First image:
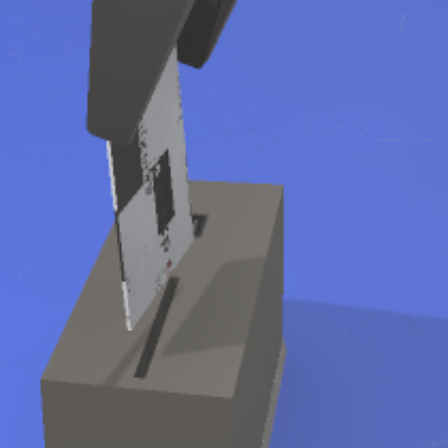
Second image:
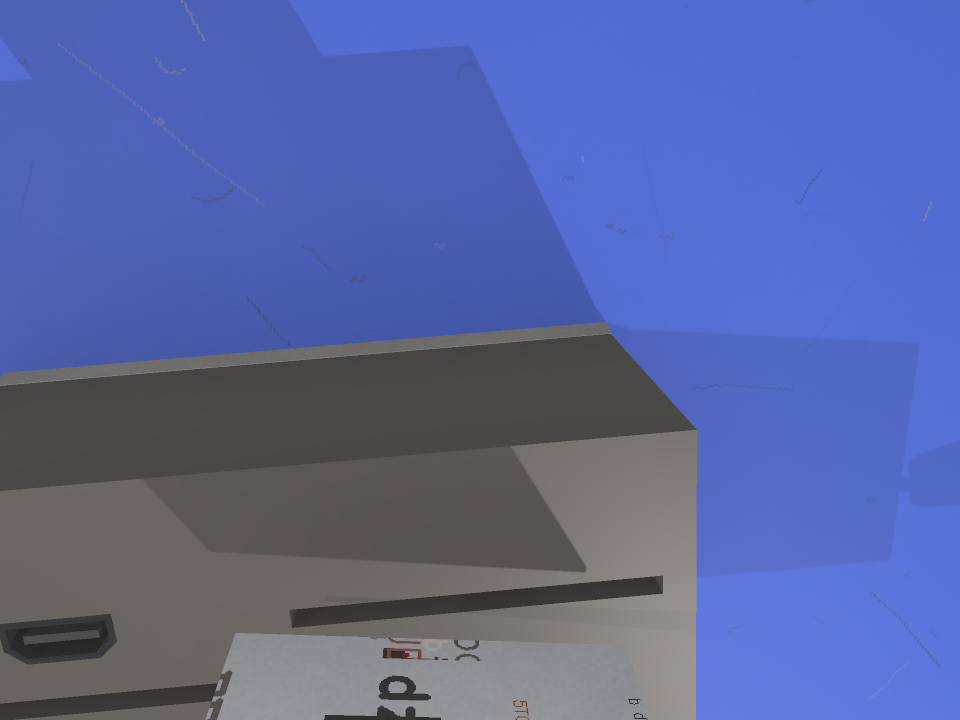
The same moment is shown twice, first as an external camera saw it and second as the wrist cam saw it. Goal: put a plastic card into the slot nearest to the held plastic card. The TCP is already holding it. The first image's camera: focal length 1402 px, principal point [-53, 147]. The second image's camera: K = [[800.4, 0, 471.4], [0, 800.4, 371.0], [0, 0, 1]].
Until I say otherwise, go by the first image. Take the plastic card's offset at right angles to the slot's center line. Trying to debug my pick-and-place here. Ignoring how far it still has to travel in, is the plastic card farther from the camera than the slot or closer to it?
Farther

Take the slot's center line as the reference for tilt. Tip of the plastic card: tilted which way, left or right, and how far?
3° to the right

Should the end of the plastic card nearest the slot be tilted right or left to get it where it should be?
left

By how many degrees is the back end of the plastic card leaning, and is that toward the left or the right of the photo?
3°, toward the left.

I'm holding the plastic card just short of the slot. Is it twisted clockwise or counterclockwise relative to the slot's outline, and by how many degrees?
Clockwise, 9 degrees.

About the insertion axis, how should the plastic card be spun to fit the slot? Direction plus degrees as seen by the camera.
CCW 9°

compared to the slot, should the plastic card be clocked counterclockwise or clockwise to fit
counterclockwise

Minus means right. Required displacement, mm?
1.6 mm
